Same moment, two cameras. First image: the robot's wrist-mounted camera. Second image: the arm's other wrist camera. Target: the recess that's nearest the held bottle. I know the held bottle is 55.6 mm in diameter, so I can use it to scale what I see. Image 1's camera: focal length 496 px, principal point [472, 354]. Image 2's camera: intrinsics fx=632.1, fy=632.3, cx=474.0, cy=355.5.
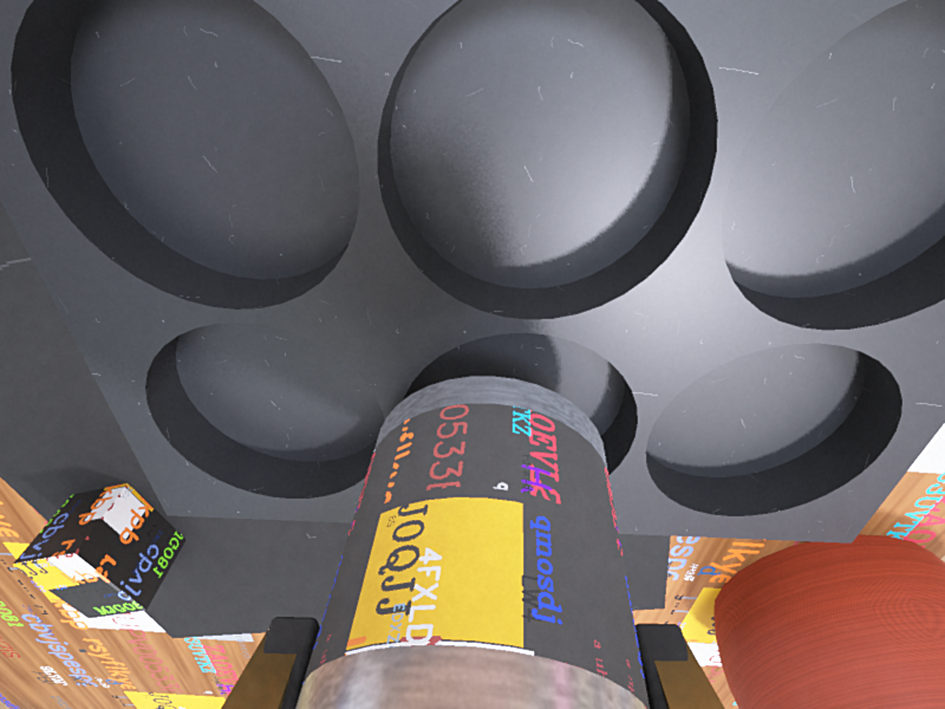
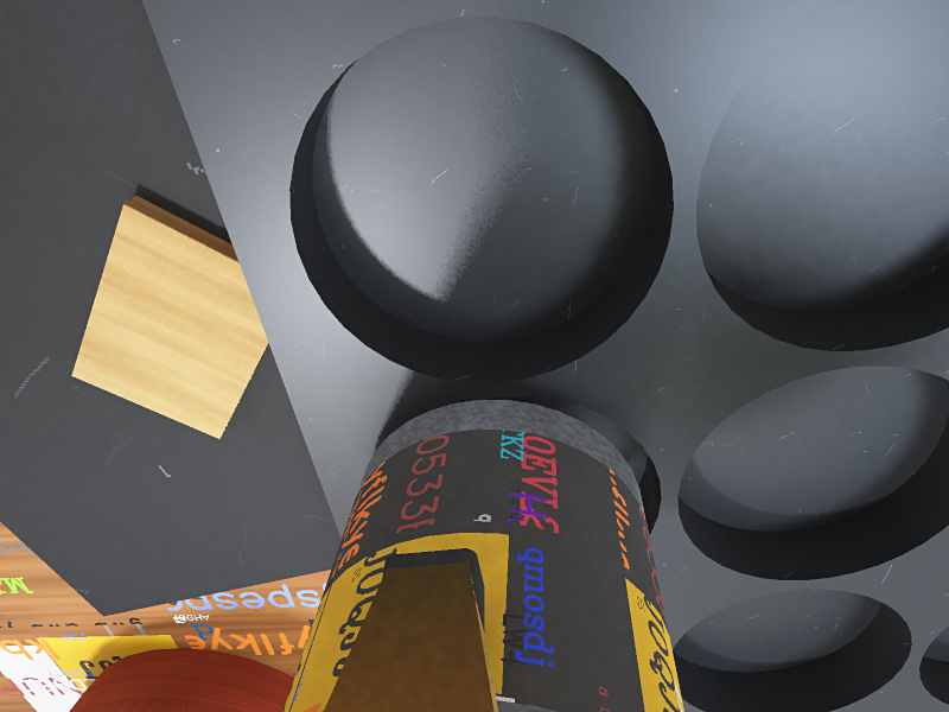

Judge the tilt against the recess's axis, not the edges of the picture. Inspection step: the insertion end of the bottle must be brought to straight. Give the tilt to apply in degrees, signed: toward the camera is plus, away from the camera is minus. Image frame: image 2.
2°

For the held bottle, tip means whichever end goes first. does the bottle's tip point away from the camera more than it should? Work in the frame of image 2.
yes

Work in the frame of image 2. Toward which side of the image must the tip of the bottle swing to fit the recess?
Left

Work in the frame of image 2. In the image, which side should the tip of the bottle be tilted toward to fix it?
Left

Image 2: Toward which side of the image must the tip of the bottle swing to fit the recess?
Left

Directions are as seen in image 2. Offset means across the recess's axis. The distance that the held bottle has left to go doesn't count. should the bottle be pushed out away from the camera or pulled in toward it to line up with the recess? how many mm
pushed out away from the camera, 6.5 mm

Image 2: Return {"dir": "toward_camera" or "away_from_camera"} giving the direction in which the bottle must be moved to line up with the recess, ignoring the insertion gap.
{"dir": "away_from_camera"}

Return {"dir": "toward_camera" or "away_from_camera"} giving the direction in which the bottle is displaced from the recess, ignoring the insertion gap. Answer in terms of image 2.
{"dir": "toward_camera"}

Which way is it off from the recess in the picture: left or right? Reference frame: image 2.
Left
